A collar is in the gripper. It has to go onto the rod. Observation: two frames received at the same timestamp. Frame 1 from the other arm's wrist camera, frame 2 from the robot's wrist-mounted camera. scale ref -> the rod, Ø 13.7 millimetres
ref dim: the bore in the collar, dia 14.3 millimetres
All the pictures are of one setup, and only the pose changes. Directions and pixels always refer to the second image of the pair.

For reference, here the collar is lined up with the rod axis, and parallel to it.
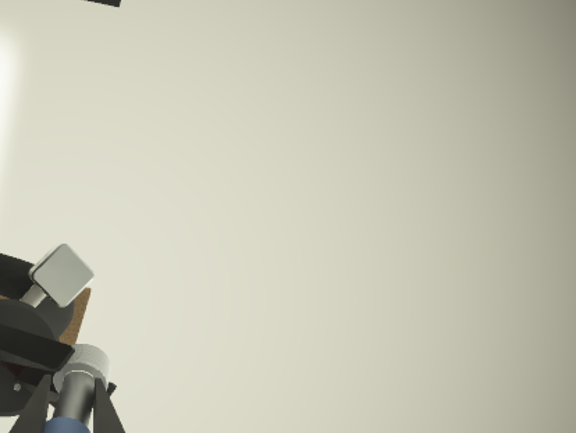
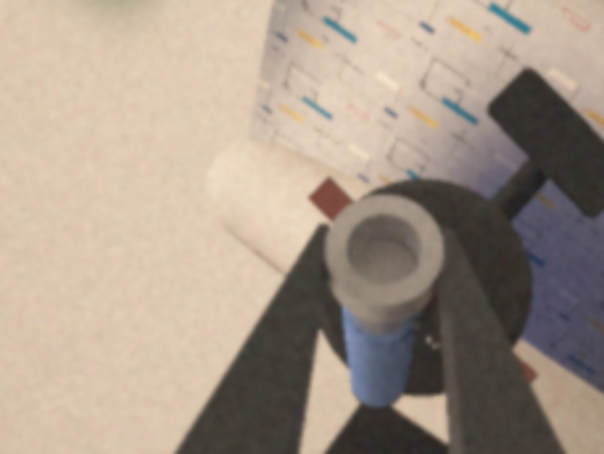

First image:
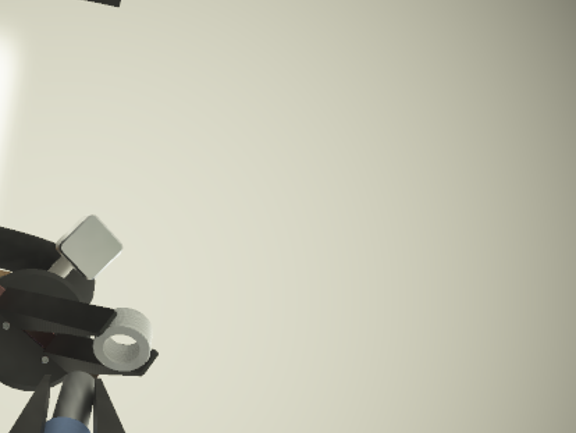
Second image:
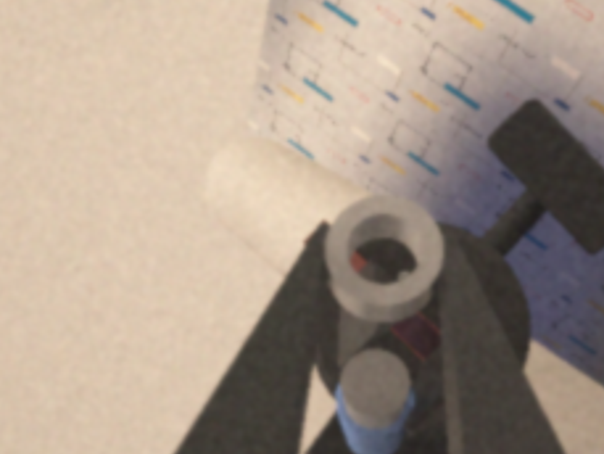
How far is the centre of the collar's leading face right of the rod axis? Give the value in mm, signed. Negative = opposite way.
2
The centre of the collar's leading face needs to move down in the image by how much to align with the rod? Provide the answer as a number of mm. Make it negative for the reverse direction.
23
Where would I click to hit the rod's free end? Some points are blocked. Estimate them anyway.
[374, 382]
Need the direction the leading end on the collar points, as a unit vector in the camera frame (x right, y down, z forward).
[-0.02, 0.53, 0.85]

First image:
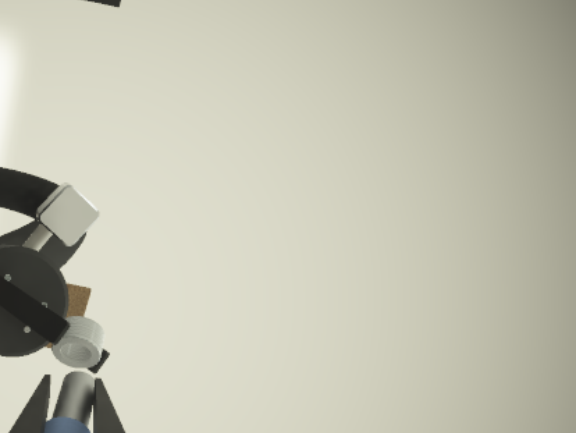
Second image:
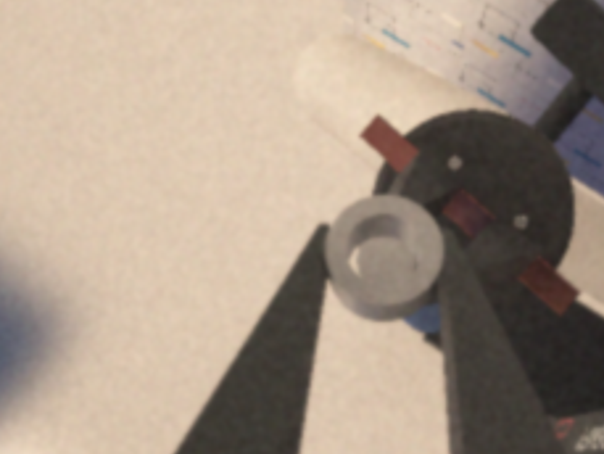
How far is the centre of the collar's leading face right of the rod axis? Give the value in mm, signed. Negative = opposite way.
2
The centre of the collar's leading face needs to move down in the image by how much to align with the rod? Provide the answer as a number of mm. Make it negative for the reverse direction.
-5
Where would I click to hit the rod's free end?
[386, 260]
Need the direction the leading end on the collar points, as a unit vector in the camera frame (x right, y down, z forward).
[-0.02, 0.53, 0.85]

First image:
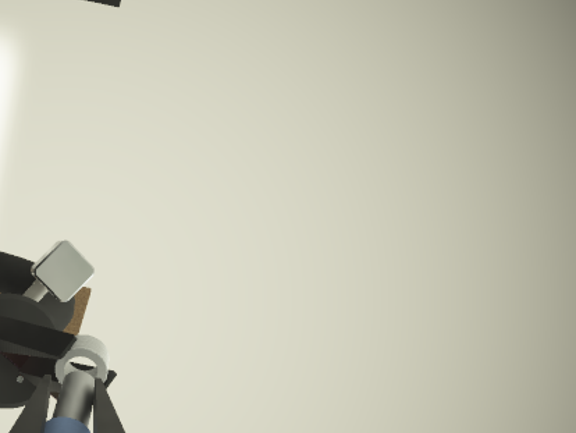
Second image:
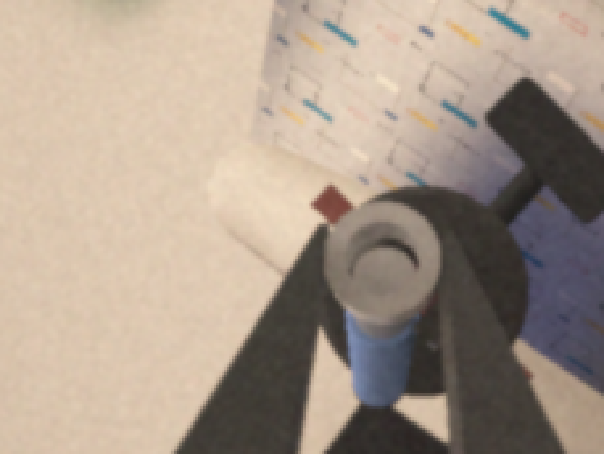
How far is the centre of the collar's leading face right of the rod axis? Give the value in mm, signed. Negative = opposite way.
0
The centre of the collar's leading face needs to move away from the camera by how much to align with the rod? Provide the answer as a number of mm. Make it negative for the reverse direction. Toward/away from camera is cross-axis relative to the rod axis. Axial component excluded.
2
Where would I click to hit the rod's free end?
[384, 277]
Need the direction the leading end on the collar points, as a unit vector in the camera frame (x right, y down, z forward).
[0.04, 0.40, 0.91]

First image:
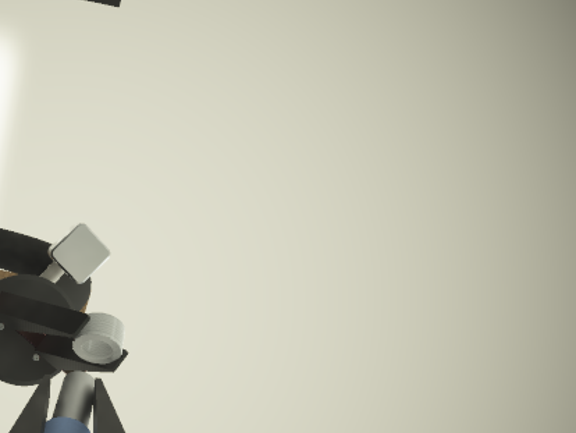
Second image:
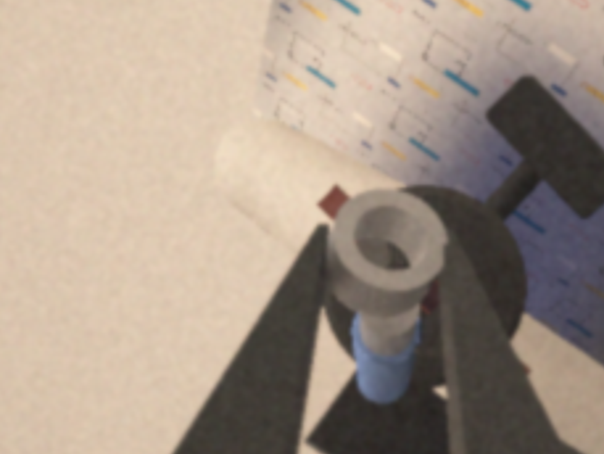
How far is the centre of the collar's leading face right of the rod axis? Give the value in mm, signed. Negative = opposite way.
-3
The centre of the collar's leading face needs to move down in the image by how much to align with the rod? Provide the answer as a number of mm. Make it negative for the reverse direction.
2
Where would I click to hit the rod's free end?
[389, 306]
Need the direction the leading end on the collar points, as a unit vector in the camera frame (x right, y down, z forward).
[-0.23, 0.64, 0.73]
